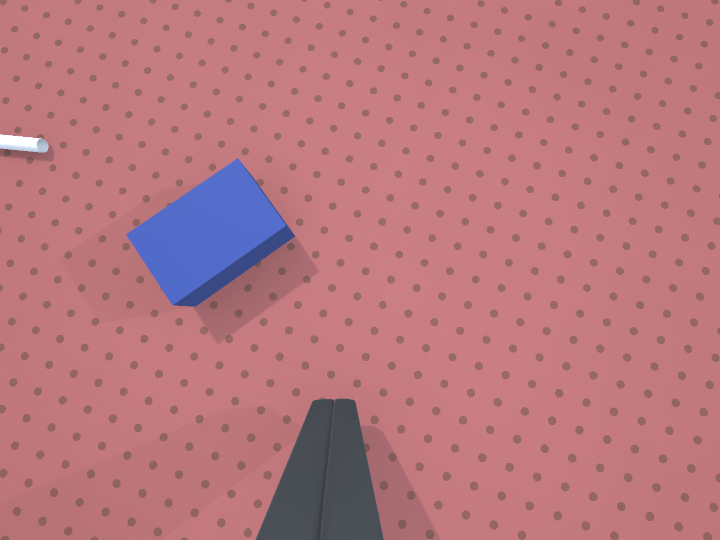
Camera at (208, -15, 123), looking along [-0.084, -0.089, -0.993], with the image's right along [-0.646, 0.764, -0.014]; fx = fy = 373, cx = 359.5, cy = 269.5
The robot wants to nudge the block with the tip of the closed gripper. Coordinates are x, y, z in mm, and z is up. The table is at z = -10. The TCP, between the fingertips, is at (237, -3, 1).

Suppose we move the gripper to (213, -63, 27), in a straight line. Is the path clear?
Yes
